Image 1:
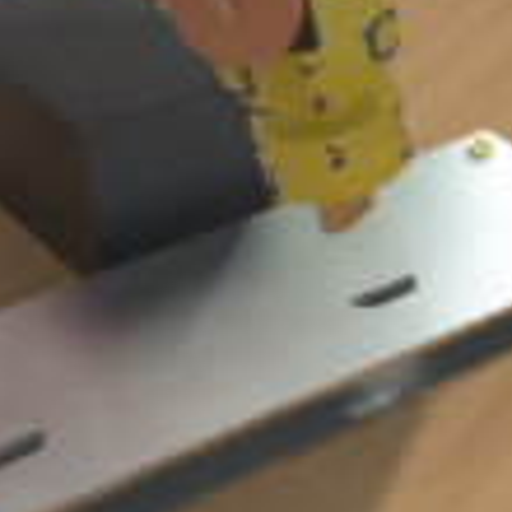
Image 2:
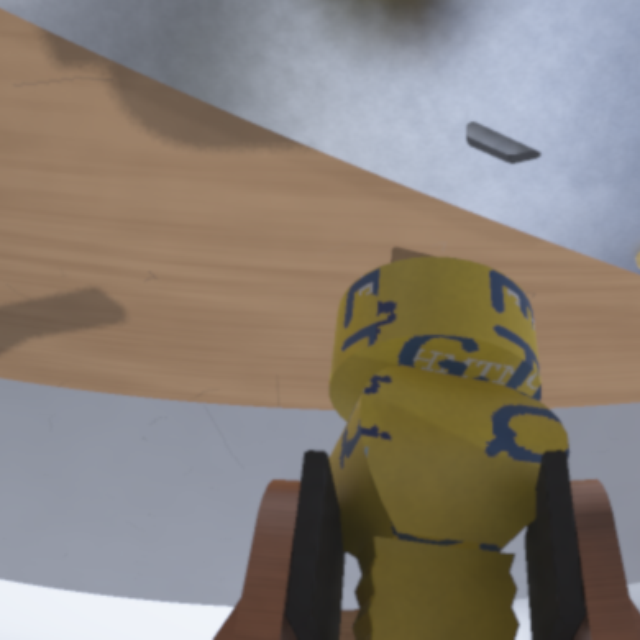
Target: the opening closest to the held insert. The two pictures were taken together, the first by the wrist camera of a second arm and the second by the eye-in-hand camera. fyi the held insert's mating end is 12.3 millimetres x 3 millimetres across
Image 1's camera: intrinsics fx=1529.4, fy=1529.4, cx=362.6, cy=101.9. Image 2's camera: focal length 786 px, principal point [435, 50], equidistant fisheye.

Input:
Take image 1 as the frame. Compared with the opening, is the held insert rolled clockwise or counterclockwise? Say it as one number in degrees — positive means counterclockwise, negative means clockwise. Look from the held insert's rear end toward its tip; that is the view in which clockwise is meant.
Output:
+17
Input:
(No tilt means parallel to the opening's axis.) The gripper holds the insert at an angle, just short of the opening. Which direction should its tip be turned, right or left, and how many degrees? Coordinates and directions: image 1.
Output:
Left, 11 degrees
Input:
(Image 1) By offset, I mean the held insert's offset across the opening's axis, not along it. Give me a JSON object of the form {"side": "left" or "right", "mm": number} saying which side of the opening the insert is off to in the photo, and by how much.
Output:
{"side": "left", "mm": 5}
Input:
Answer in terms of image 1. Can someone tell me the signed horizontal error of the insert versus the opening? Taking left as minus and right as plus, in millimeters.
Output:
-5 mm
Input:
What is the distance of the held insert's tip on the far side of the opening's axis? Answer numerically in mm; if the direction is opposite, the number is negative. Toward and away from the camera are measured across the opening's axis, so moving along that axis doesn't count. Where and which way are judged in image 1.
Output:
-10
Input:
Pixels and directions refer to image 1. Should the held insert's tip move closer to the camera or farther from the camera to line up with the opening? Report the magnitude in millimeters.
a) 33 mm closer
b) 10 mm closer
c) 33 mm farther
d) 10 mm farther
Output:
d
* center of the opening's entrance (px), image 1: [387, 293]
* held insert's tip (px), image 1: [354, 217]
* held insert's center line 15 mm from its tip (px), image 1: [332, 133]
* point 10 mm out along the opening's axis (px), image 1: [386, 242]
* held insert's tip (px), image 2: [435, 264]
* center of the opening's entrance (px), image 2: [499, 146]
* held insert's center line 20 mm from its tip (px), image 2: [435, 395]
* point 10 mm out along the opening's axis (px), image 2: [508, 200]
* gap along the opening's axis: 21 mm
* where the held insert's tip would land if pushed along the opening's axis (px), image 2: [425, 143]
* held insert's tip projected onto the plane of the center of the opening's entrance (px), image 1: [358, 327]
